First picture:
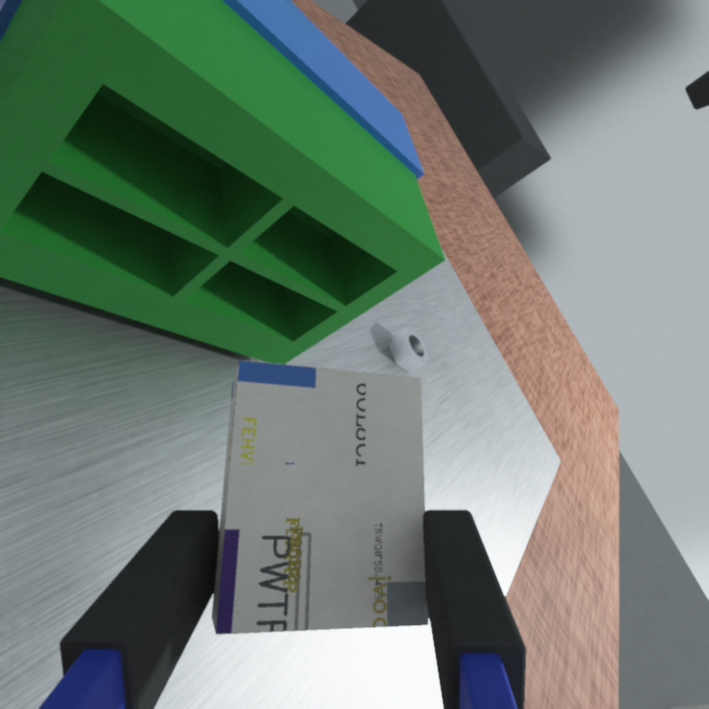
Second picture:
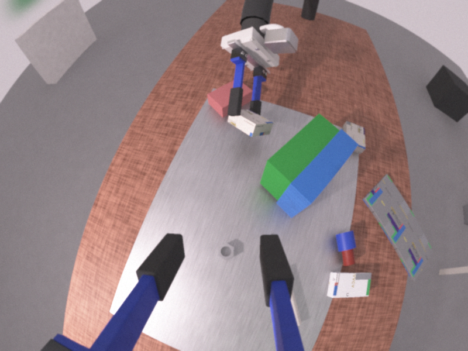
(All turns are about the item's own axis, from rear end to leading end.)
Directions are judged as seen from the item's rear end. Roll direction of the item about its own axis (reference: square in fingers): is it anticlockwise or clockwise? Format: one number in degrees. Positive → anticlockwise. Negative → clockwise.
-20
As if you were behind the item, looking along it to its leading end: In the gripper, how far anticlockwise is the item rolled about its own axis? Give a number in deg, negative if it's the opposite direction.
-20
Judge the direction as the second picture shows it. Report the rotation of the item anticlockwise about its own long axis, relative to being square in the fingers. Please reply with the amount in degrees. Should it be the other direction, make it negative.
20
